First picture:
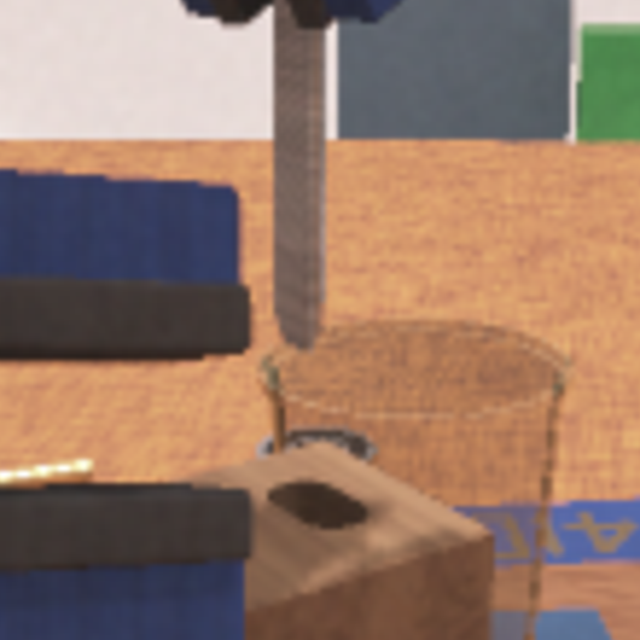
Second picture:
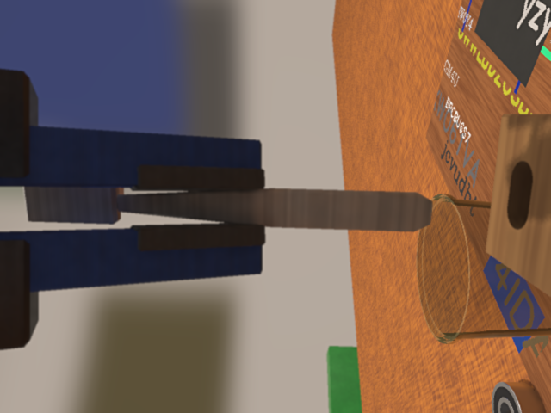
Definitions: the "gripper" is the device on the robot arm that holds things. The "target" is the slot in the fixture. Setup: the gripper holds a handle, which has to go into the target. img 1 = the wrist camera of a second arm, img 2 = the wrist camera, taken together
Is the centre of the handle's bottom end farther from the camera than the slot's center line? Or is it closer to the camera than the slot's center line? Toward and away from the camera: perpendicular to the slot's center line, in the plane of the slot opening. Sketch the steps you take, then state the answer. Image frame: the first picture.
The first picture: leading end at (297, 345), slot at (318, 503)
The second picture: leading end at (430, 212), slot at (519, 195)
Let g be the gap along the axis, d the offset away from the first picture's camera, and s the offset to the right in the first picture
s ≈ -2.3 mm
In the first picture it looks 22.0 mm out along the axis: 0.91 g + 0.41 d = 22.0
In the second picture it looks 5.0 mm across the axis (down is positive): 0.74 d - 0.67 s = 5.0
Solving: g = 22.1 mm, d = 4.7 mm
Answer: farther
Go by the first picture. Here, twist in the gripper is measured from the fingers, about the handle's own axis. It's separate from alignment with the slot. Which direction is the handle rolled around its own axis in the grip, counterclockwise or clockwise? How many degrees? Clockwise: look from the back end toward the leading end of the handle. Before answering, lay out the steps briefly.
Across its leading end, its midline runs from (291, 346) to (304, 344)
Square in the fingers, that would run from (292, 347) to (302, 344)
So it's rolled about 14° clockwise
Answer: 14° clockwise
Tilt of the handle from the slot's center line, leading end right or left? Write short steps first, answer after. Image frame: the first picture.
Leading end at (297, 345)
30 mm back along its center line: (298, 128)
If it were straight, that would be at (292, 128)
The difference has a component of 6.1 px right
At about 7.58 px/mm, that's 6.1 / 7.58 = 0.8 mm
Its back end leans asin(0.8 / 30) = 2° that way, so its leading end points left
Answer: left
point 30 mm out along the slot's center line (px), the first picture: (313, 299)
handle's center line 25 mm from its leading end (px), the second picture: (335, 209)
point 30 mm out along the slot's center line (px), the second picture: (402, 193)
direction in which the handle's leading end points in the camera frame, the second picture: [1.00, 0.03, -0.06]
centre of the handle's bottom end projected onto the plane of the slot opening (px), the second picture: (515, 214)
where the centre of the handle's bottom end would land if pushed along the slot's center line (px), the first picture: (301, 490)
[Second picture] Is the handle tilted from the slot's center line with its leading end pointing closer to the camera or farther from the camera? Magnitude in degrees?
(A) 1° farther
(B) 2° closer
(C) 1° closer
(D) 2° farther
B
